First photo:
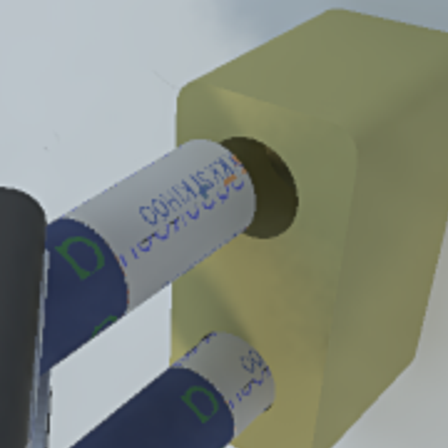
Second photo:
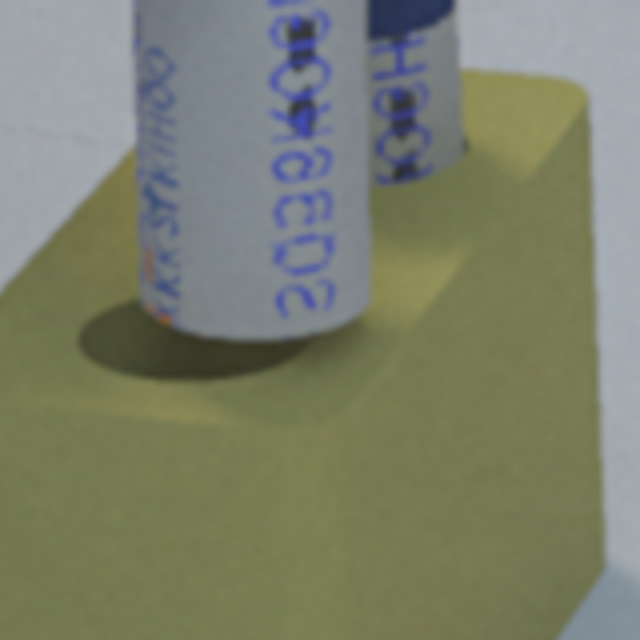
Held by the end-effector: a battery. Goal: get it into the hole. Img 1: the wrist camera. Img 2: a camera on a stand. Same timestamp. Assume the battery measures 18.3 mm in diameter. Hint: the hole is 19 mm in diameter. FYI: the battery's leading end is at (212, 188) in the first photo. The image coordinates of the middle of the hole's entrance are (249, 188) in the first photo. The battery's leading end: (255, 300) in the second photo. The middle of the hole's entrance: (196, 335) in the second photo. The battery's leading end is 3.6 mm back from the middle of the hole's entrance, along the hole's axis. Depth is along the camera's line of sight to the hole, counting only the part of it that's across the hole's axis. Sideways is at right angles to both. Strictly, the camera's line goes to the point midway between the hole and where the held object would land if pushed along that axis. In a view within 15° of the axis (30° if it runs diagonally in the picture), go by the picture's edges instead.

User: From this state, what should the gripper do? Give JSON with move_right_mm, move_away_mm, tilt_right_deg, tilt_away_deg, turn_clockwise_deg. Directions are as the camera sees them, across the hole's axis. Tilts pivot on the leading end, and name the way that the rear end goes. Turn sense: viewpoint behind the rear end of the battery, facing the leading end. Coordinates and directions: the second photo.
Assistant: {"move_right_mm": -4.9, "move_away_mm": 1.6, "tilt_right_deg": -2, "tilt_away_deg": -1, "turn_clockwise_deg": 0}
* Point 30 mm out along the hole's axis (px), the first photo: (137, 265)
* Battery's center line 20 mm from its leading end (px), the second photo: (250, 67)
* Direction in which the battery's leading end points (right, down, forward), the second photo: [-0.06, 0.89, 0.45]
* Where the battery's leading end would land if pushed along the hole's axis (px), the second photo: (258, 340)
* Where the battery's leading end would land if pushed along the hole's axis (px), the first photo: (225, 180)
